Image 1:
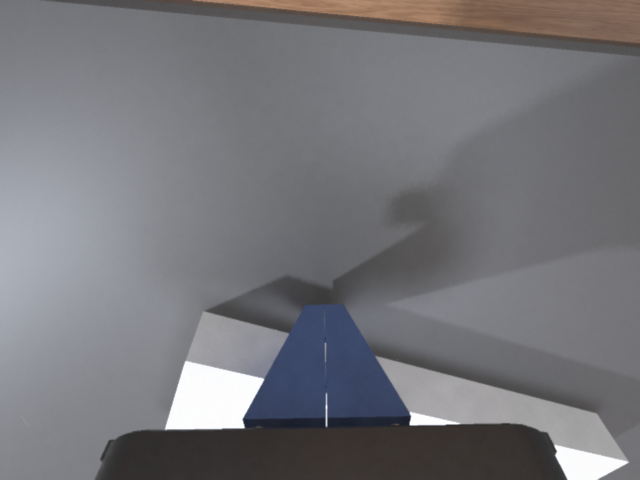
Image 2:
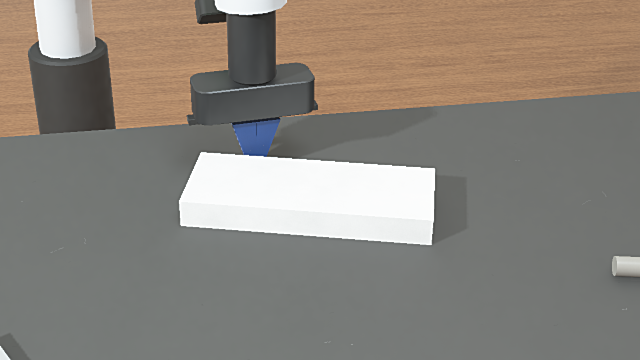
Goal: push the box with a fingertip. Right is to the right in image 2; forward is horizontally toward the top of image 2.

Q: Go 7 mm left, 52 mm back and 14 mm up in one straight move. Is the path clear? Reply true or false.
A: false
